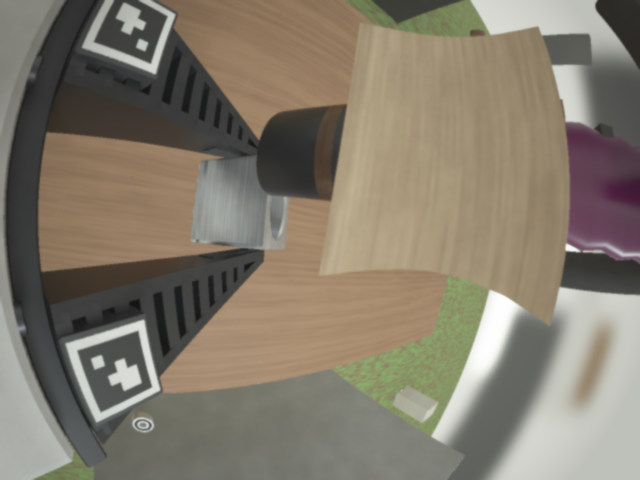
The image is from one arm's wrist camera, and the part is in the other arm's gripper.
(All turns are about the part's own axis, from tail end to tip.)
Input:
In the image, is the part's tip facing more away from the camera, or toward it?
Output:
away
